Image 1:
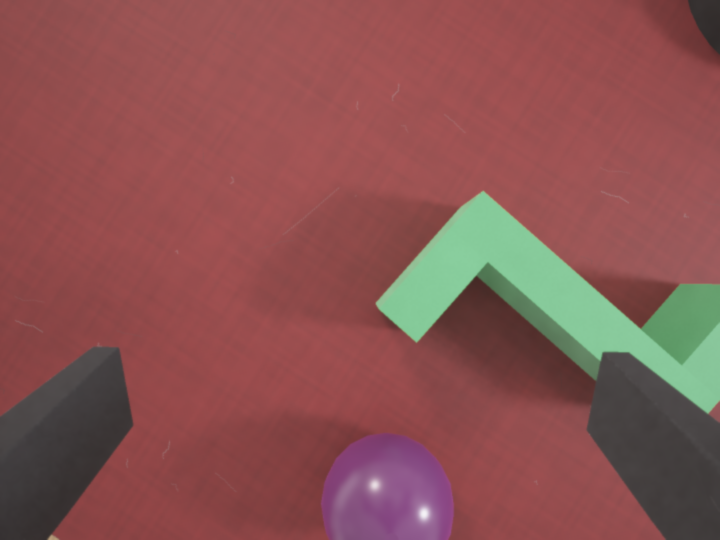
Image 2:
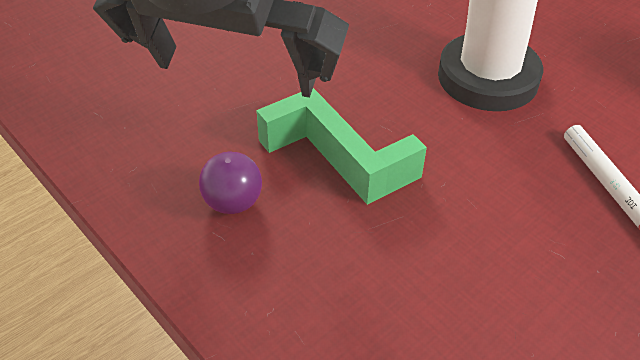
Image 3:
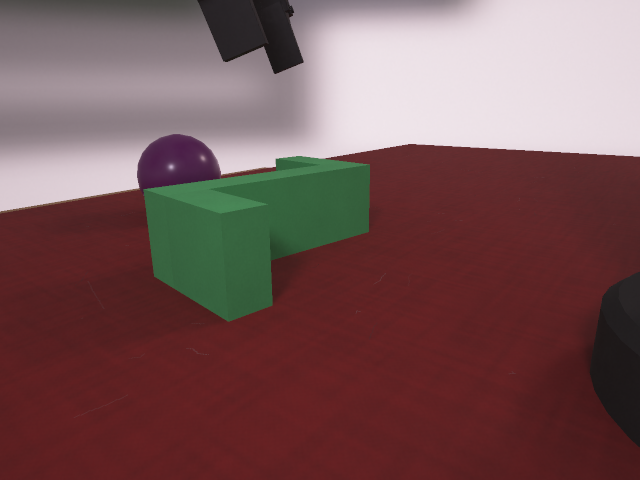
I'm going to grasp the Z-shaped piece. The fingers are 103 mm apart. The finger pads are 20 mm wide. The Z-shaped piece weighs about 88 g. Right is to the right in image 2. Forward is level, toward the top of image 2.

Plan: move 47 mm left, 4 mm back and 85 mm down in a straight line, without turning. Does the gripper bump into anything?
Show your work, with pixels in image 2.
Path of the gripper's tip: (237, 70) to (187, 156)
Height above the table: 83 mm to -2 mm
After 82 mm, a finger hits the ball at (247, 157).
Answer: Yes.
